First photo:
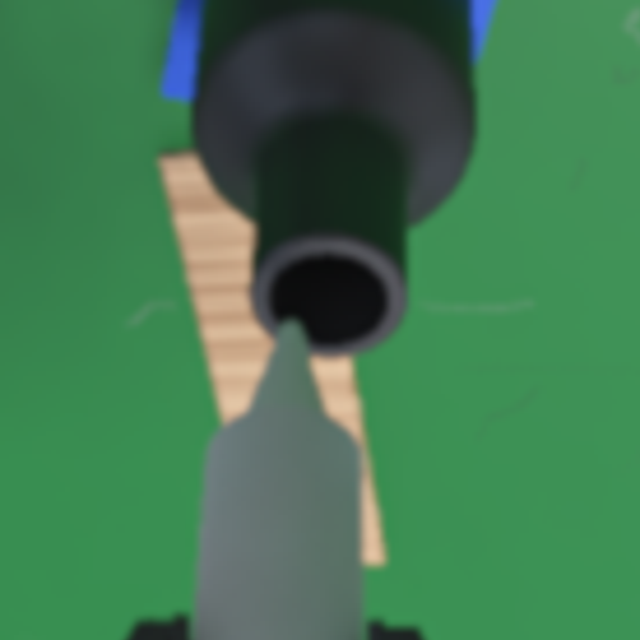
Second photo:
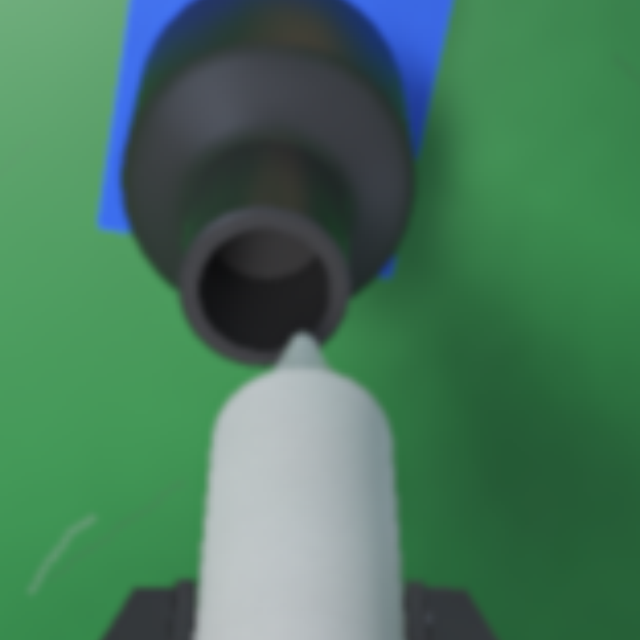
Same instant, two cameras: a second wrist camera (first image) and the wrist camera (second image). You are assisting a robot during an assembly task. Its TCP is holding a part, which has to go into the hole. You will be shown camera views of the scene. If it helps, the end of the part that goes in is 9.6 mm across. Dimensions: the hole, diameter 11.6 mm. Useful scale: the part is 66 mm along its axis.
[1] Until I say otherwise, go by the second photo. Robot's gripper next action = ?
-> Shift the part 3 mm to the left and 2 mm nearer to the camera. Then guide it straight in.
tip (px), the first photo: [290, 330]
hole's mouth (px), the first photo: [328, 300]
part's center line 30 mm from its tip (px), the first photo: [281, 561]
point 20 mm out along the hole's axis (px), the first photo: [324, 447]
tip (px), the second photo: [303, 345]
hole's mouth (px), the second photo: [264, 291]
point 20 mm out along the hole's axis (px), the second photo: [260, 389]
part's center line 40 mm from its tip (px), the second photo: [300, 601]
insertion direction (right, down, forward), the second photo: [0.00, -0.48, 0.88]
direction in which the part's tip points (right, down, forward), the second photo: [0.01, -0.50, 0.87]
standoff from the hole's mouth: 7 mm
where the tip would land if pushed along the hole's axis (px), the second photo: [302, 313]
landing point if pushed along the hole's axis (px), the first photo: [292, 282]
